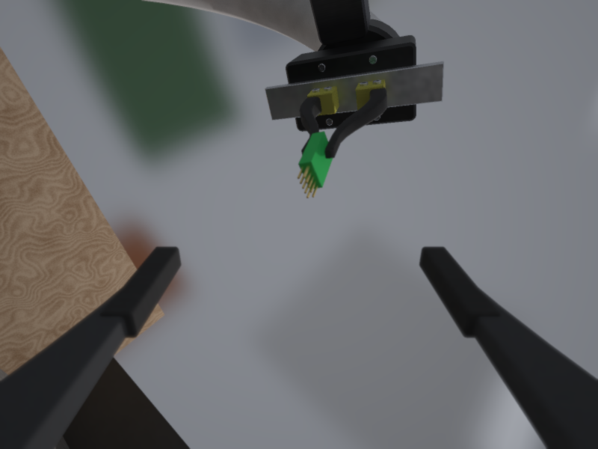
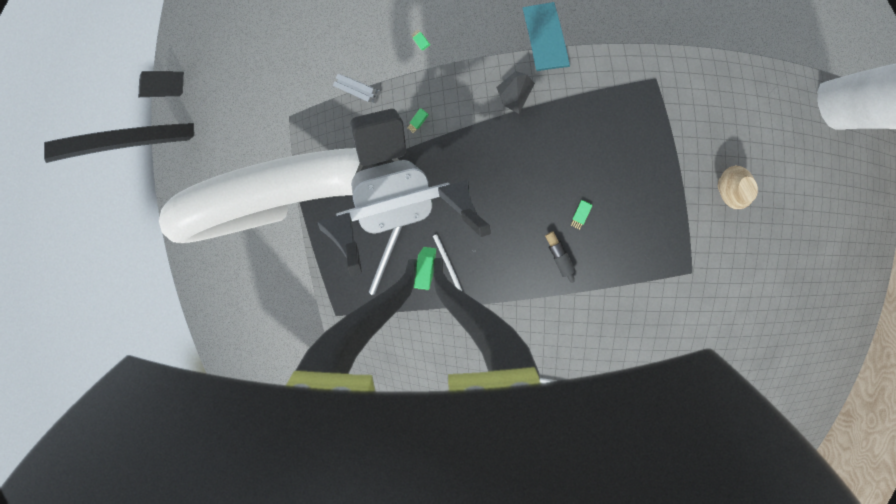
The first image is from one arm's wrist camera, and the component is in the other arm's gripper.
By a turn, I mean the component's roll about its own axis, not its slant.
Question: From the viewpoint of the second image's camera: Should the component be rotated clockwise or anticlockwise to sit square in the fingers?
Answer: anticlockwise
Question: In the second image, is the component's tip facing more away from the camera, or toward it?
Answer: away
